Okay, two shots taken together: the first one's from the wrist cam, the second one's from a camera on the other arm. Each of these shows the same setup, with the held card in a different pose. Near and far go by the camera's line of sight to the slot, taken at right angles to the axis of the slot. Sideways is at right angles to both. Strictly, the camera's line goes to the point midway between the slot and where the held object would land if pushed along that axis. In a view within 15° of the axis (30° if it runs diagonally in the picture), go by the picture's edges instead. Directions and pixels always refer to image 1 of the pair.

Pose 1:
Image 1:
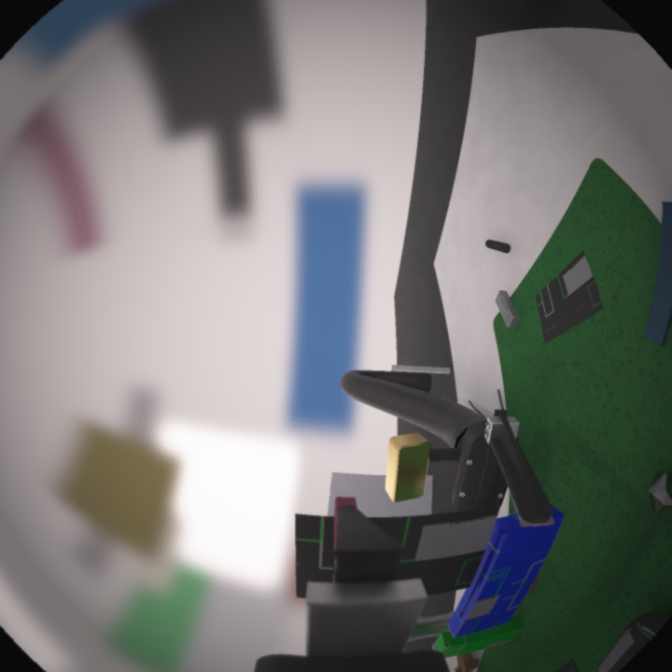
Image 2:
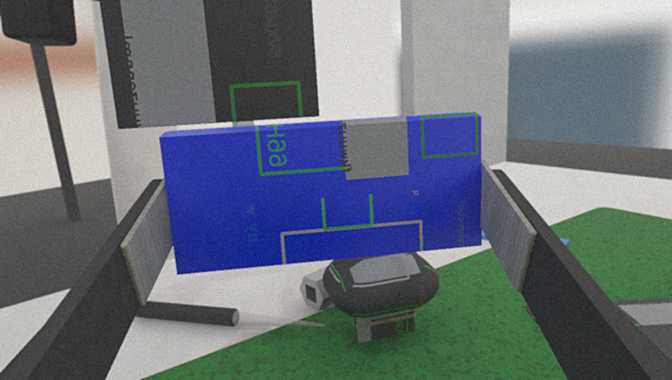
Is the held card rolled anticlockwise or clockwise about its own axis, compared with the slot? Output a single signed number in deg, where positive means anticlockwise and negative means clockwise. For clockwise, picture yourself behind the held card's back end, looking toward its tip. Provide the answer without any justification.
0
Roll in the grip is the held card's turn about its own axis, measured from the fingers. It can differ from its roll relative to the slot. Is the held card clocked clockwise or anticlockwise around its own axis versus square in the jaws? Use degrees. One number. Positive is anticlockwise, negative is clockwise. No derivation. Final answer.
0
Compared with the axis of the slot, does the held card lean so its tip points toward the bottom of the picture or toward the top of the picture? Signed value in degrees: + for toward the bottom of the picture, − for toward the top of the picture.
0
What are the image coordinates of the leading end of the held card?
(485, 550)
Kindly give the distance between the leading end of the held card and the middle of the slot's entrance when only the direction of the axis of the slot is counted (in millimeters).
1

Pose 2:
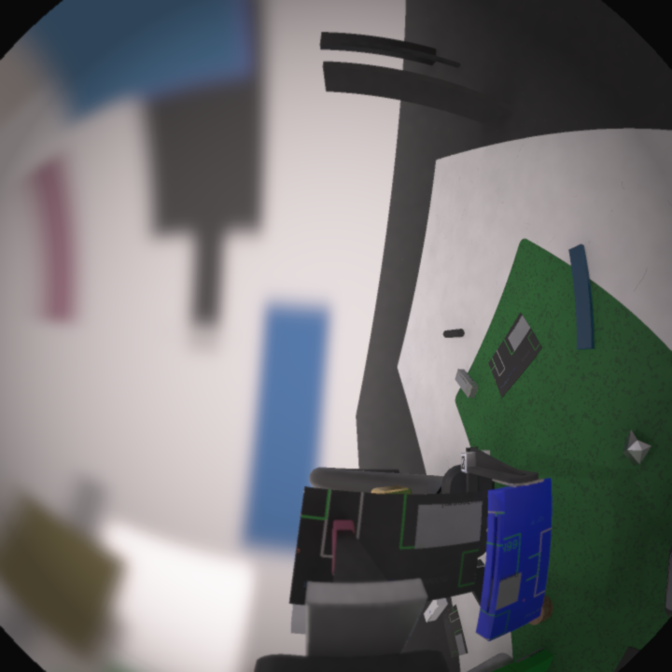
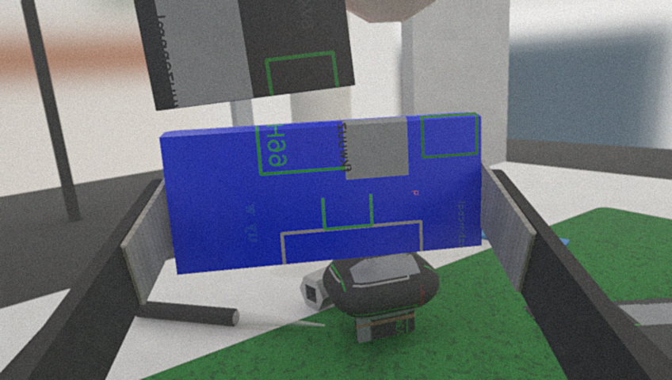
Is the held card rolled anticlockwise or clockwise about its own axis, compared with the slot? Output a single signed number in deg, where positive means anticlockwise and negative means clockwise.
2
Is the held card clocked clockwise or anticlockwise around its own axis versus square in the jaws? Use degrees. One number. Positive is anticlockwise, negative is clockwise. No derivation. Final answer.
28
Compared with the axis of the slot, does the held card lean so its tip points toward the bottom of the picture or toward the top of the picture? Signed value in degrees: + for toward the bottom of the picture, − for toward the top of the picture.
3
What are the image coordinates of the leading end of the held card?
(479, 542)
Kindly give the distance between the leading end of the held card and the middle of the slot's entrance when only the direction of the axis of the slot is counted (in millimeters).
7
